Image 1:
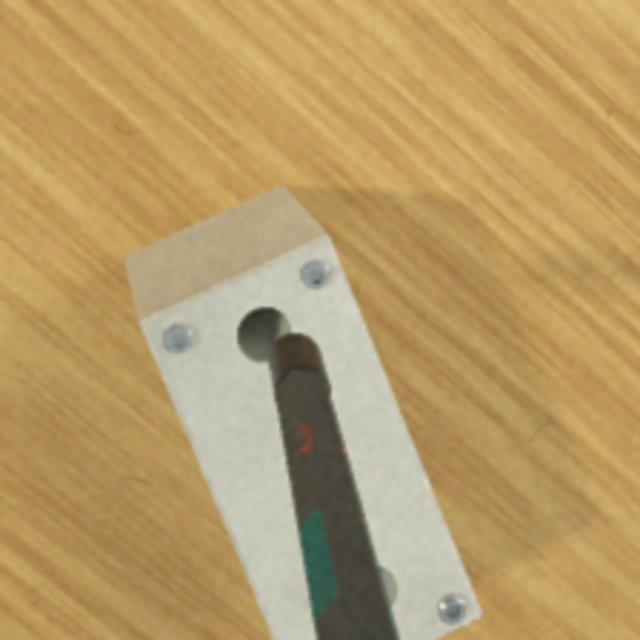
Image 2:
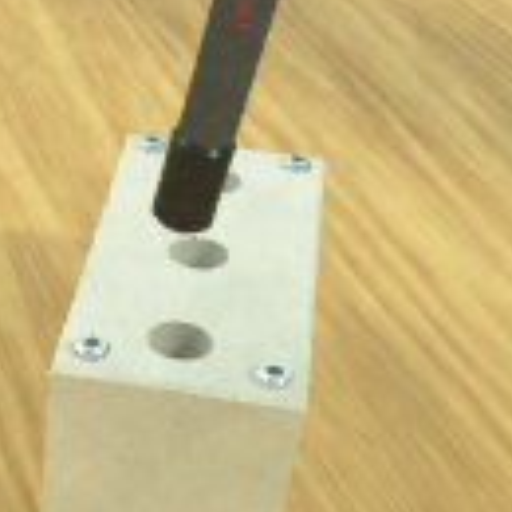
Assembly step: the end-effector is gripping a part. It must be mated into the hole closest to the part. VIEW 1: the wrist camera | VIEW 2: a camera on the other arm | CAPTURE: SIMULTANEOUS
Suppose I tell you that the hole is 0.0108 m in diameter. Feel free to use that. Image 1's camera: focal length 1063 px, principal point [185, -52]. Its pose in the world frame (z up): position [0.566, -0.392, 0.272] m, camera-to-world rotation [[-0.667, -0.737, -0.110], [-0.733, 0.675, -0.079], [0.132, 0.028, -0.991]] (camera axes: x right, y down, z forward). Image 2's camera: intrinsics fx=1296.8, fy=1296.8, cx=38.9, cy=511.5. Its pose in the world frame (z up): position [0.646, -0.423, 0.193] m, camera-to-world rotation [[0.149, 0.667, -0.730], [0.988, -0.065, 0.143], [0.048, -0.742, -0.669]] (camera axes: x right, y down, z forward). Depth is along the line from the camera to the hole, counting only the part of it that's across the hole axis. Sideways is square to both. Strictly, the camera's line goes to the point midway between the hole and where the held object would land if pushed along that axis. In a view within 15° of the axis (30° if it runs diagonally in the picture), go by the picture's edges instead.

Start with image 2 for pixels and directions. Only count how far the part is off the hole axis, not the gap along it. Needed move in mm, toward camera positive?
-5.1 mm
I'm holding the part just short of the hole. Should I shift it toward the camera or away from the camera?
I should shift it away from the camera.
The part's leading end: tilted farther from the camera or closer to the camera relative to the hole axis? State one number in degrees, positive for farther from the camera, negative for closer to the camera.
2
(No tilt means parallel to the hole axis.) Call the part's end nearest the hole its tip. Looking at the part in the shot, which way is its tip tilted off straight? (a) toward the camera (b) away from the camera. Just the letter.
b
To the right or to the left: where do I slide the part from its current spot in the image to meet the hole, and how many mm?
To the right, 2.5 mm
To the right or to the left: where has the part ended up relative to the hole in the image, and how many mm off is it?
To the left, 2.5 mm
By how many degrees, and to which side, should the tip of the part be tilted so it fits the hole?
8° to the right
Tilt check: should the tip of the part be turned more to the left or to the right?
right
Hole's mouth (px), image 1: [264, 334]
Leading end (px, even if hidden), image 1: [294, 356]
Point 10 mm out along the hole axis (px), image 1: [275, 356]
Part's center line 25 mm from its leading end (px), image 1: [311, 431]
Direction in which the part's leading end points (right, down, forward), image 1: [0.00, -0.05, 1.00]
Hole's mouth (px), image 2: [180, 340]
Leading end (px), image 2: [180, 220]
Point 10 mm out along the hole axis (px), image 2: [187, 286]
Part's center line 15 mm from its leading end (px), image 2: [207, 127]
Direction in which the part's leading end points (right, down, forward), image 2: [-0.17, 0.69, 0.70]
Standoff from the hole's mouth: 23.9 mm
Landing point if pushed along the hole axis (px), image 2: [162, 356]
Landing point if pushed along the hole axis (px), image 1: [265, 305]
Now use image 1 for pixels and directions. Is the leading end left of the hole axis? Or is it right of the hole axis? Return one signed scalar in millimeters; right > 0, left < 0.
2.8
